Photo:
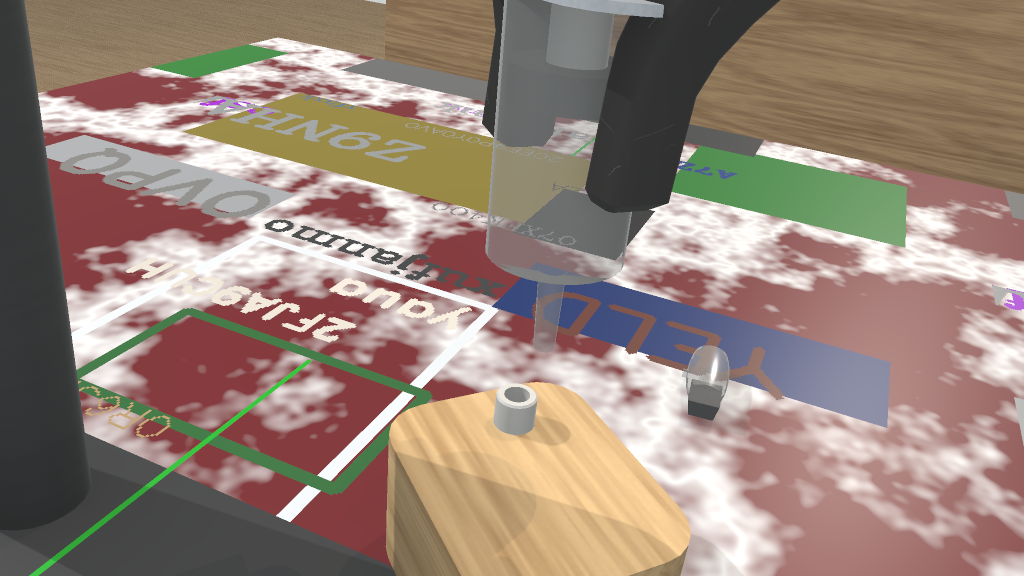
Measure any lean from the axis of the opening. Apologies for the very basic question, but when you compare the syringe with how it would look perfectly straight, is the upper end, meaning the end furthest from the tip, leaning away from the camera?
Yes
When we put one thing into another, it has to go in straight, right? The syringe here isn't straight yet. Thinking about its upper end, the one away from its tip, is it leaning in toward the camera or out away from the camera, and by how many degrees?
Out away from the camera, 2 degrees.
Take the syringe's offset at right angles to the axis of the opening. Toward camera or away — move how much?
8.0 mm away from the camera.
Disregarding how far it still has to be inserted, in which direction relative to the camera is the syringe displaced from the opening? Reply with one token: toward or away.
toward
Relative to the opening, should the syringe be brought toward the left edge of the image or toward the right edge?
It should be brought toward the left edge.
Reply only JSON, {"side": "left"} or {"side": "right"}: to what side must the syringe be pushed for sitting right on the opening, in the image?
{"side": "left"}
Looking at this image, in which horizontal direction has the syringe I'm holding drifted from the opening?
To the right.
